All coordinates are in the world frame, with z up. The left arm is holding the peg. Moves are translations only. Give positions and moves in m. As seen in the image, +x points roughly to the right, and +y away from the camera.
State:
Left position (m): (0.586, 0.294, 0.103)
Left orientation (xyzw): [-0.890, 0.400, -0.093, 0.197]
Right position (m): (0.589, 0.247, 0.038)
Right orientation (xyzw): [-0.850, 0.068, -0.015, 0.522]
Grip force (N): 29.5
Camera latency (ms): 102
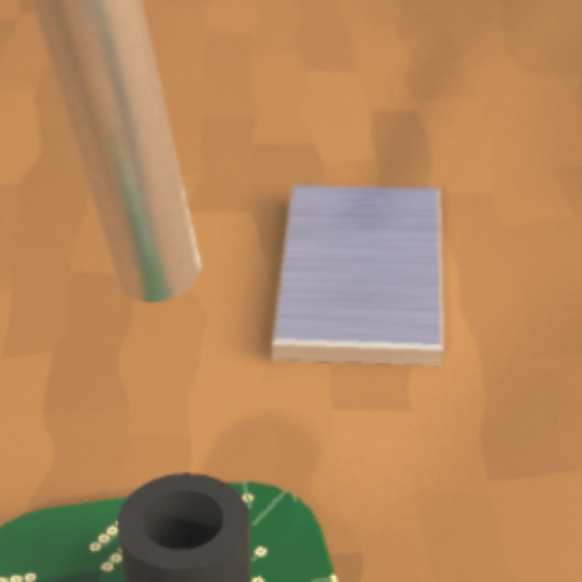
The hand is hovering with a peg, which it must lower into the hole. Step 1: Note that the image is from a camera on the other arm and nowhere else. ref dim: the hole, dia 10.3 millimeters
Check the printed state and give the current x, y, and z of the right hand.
(0.589, 0.247, 0.038)
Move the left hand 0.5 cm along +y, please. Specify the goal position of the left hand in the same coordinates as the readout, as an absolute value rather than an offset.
(0.586, 0.299, 0.103)
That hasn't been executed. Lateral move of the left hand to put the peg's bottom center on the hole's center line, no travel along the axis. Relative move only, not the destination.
(0.000, 0.000, 0.000)
